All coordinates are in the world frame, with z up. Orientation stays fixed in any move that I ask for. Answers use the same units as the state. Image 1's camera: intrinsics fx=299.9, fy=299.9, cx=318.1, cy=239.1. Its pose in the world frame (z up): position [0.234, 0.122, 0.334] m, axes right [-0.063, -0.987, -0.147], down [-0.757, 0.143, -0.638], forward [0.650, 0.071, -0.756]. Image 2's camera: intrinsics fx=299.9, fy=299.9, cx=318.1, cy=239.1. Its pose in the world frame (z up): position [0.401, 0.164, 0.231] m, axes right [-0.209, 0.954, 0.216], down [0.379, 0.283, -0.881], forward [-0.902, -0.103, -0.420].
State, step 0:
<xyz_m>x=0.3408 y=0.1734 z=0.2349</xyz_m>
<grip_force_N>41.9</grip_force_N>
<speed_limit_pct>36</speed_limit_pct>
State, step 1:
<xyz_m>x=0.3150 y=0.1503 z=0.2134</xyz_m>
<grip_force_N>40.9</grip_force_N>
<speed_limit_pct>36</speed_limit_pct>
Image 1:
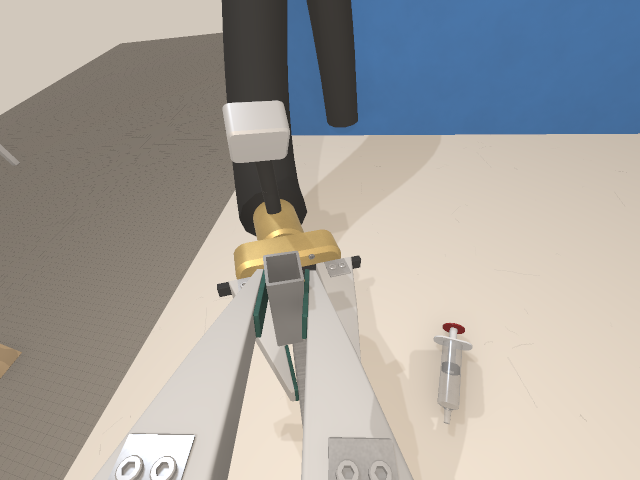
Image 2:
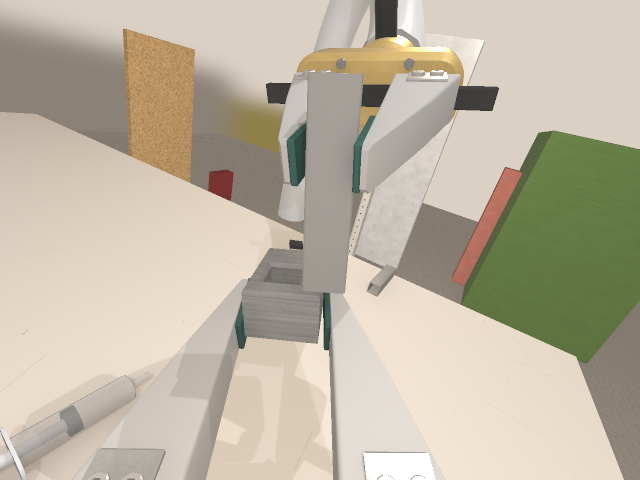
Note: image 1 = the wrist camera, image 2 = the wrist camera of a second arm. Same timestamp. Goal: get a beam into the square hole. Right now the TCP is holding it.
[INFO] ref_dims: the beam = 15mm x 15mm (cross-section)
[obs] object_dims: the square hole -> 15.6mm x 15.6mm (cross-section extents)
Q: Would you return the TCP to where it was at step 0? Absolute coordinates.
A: x=0.3408 y=0.1734 z=0.2349
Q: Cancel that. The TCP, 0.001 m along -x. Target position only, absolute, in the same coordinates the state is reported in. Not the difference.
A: x=0.3140 y=0.1503 z=0.2134
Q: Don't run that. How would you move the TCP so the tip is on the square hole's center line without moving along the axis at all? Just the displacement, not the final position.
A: x=-0.0176 y=-0.0207 z=-0.0045
